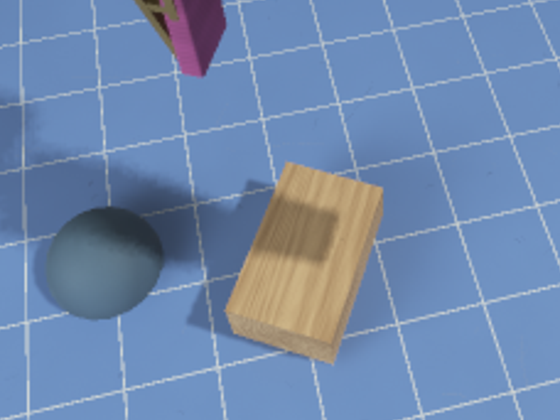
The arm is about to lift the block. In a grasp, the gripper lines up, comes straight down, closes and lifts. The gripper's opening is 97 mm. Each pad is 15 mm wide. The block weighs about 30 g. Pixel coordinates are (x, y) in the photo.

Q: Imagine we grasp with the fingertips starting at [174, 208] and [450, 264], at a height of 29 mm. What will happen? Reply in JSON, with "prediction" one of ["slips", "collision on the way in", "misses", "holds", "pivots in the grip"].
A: {"prediction": "misses"}
